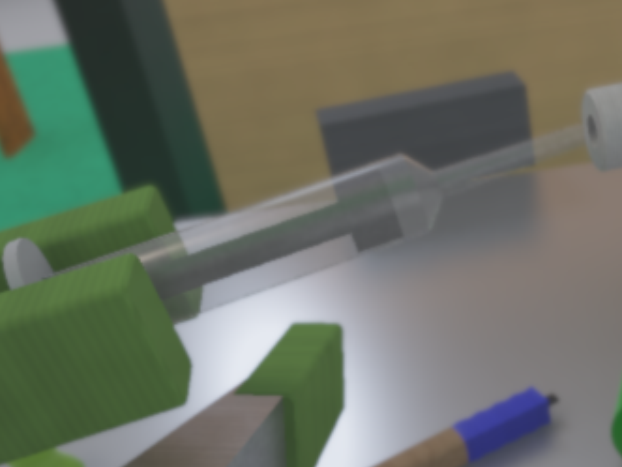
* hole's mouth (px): (592, 131)
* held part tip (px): (582, 134)
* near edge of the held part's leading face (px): (585, 133)
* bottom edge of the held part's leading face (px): (585, 144)
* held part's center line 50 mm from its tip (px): (209, 265)
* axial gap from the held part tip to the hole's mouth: 1.5 mm
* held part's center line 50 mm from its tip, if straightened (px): (193, 209)
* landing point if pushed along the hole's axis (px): (593, 132)
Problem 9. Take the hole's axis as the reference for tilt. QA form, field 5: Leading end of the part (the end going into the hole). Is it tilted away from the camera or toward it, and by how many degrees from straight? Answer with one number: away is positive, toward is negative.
2°
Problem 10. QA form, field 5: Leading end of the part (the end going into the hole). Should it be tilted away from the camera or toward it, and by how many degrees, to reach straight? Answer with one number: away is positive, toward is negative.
-2°
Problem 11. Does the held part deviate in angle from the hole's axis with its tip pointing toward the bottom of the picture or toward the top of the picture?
up
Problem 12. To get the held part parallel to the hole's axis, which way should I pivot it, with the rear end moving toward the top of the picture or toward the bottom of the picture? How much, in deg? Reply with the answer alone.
up, 8°
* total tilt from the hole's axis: 8°
